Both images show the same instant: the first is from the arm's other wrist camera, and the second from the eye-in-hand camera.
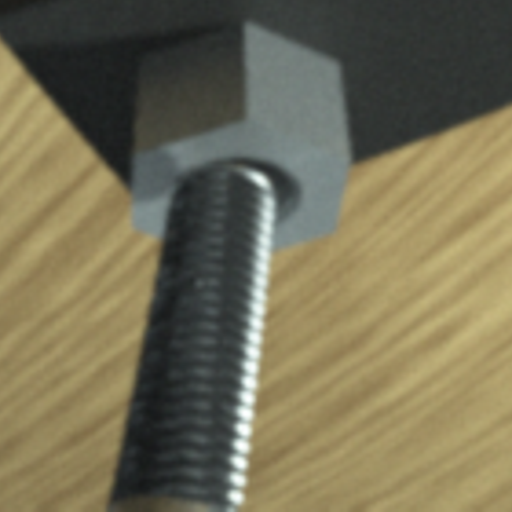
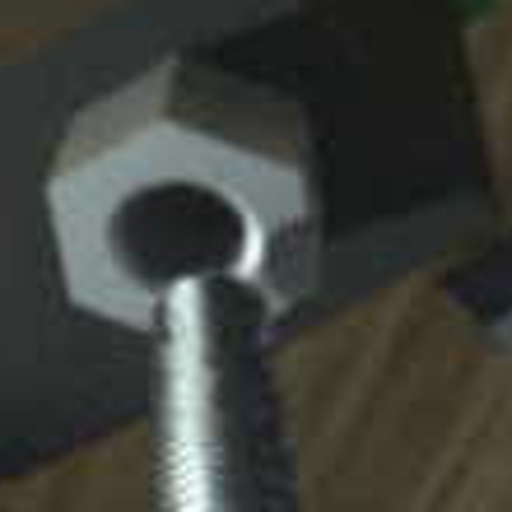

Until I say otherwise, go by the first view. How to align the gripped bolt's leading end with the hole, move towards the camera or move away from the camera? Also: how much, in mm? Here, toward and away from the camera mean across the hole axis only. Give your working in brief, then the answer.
The first view: tip at (223, 193), hole at (238, 197)
The second view: tip at (211, 315), hole at (183, 240)
Let g be the gap along the axis, d the offset away from the first view's camera, and s the offset to the right in the first view
s ≈ -1.1 mm
In the first view it looks -0.4 mm out along the axis: 0.77 g + 0.63 d = -0.4
In the second view it looks 4.9 mm out along the axis: 0.51 g - 0.79 d + 0.32 s = 4.9
Solving: g = 3.2 mm, d = -4.6 mm
Final answer: Away, 4.6 mm

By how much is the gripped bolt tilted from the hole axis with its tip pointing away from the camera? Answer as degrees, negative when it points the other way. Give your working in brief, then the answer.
If it were straight, the gripped bolt would be seen about 51° from end-on
It's seen about 49° from end-on
Its tail end leans 51 - 49 = 2° towards the camera, so its tip points away from the camera
Final answer: 2

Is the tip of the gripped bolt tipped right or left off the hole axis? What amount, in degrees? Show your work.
Tip at (223, 193)
20 mm back along its center line: (190, 407)
If it were straight, that would be at (225, 411)
The difference has a component of 34.6 px left
At about 15.86 px/mm, that's 34.6 / 15.86 = 2.2 mm
Its tail end leans asin(2.2 / 20) = 6° that way, so its tip points right
Final answer: Right, 6°
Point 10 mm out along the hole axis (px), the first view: (240, 294)
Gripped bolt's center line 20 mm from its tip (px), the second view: (227, 494)
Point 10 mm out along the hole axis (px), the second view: (168, 316)
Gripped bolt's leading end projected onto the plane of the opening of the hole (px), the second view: (215, 291)
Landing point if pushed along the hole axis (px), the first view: (223, 162)
